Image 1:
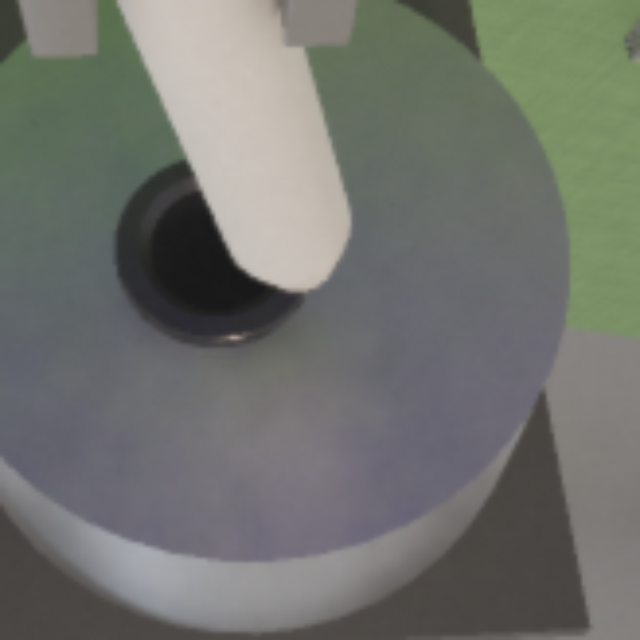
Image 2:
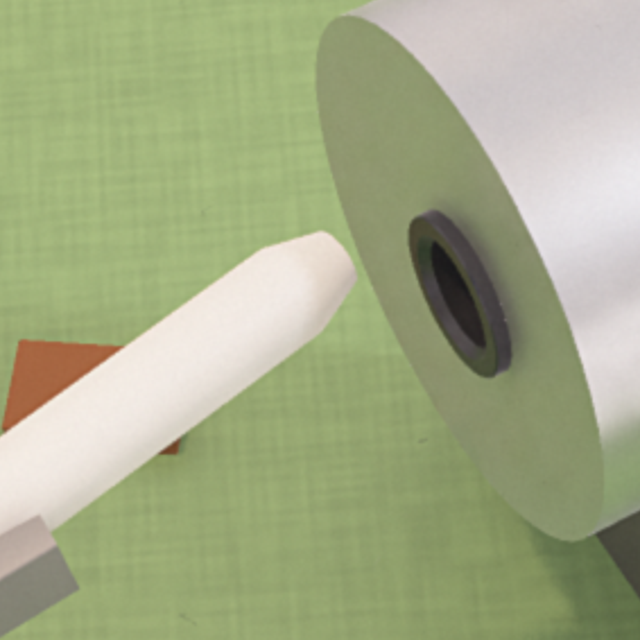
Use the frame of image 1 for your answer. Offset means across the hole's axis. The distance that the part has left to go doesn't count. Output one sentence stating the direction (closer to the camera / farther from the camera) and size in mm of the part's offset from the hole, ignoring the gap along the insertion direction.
The part is 10.3 mm closer to the camera.

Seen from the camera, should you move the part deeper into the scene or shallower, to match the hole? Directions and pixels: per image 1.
Deeper

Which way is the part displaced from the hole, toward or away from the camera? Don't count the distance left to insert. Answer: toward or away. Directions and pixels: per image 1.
toward

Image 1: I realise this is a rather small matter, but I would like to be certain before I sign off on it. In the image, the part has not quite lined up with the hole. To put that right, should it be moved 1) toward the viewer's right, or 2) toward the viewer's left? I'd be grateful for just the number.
2

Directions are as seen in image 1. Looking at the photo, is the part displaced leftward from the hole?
No

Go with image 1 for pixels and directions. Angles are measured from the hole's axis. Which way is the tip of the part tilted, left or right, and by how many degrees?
Right, 12 degrees

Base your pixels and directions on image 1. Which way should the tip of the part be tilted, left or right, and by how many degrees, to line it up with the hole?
Left, 12 degrees
